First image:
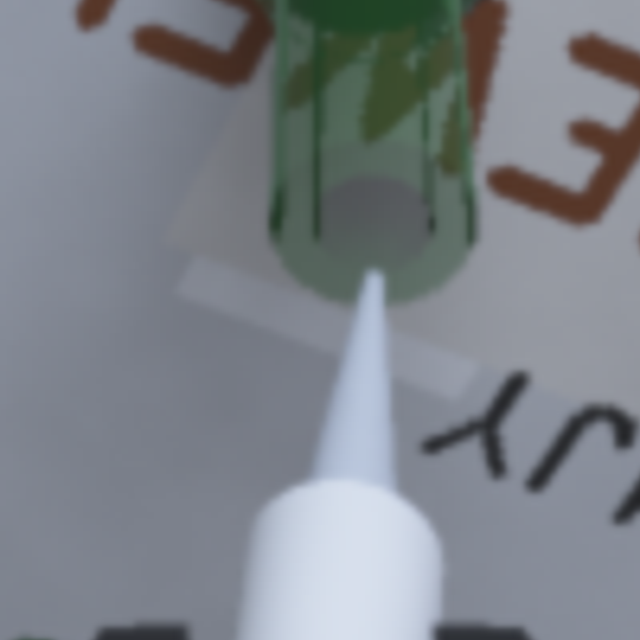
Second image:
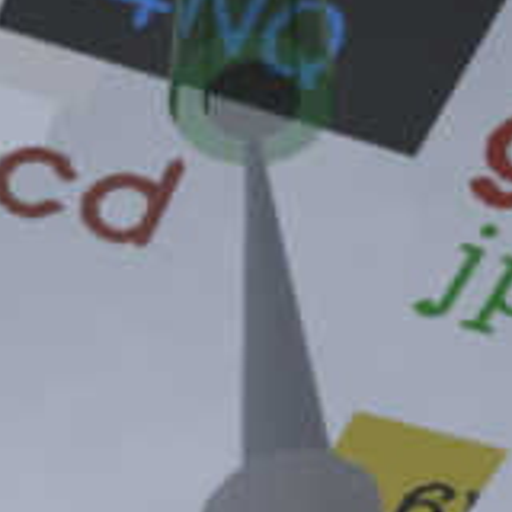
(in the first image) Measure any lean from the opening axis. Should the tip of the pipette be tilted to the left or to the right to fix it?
The tip should be tilted to the left.
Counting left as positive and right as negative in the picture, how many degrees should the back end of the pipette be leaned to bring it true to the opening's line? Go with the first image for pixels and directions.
-4°
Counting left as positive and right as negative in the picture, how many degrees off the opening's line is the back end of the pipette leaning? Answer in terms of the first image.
4°
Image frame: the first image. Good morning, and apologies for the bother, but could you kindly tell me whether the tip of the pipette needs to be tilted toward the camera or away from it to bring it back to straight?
Toward
